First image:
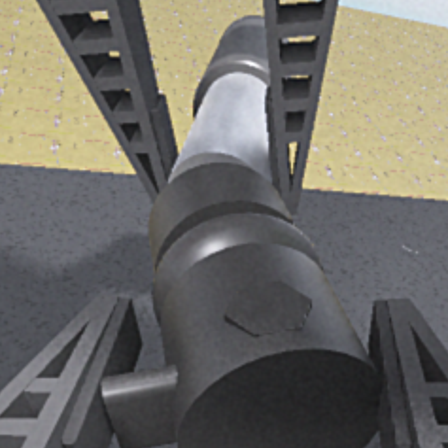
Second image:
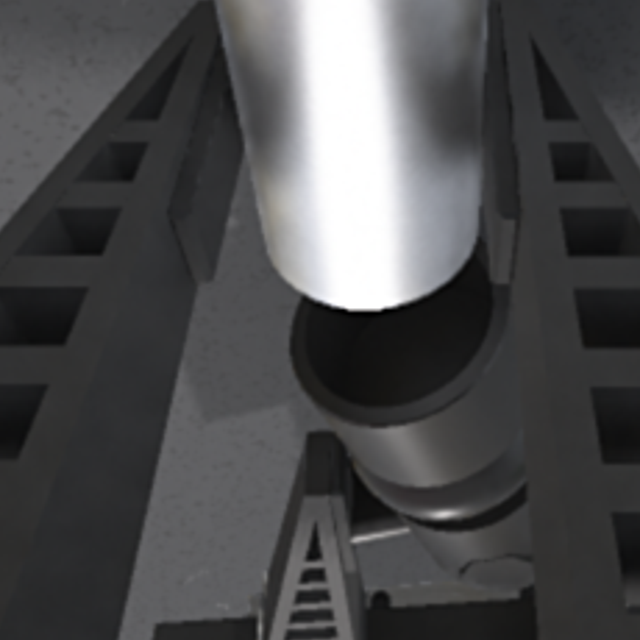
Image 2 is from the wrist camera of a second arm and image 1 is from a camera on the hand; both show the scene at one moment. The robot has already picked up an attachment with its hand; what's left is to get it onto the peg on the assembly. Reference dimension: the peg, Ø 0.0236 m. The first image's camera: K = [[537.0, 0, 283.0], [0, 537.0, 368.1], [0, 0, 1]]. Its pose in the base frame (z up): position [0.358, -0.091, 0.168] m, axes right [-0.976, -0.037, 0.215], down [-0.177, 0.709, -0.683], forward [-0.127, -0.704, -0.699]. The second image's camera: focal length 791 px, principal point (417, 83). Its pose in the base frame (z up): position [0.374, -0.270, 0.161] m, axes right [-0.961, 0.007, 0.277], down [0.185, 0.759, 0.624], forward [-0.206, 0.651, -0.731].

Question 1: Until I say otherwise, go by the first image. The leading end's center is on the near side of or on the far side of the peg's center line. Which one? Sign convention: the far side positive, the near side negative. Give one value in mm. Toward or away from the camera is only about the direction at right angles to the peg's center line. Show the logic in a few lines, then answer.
The first image: leading end at (219, 229), peg at (217, 204)
The second image: leading end at (397, 311), peg at (371, 218)
Let g be the gap along the axis, d the offset away from the first image's camera, and s the offset to the right in the first image
s ≈ 1.6 mm
In the first image it looks 4.7 mm out along the axis: 0.45 g + 0.89 d - 0.01 s = 4.7
In the second image it looks 11.3 mm out along the axis: 0.67 g - 0.71 d - 0.19 s = 11.3
Solving: g = 14.9 mm, d = -2.3 mm
Answer: -2.3

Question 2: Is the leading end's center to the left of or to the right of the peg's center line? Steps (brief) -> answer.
Leading end at (219, 229), peg at (217, 204)
Gap along the axis ≈ 14.8 mm
Pushed straight on, it lands at (226, 197)
Its miss has a component of 7.2 px right
Scale that way ≈ 4.54 px/mm
Offset = 7.2 / 4.54 = 1.6 mm
Answer: right
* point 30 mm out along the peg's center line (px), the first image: (198, 278)
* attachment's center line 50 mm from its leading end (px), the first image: (278, 409)
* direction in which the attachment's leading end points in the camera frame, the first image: [-0.25, -0.68, 0.69]
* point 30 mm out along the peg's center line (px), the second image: (384, 370)
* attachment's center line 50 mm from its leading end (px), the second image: (493, 481)
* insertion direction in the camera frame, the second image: [-0.02, -0.79, -0.62]
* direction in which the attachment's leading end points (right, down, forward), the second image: [-0.29, -0.72, -0.62]
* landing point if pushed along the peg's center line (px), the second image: (392, 229)
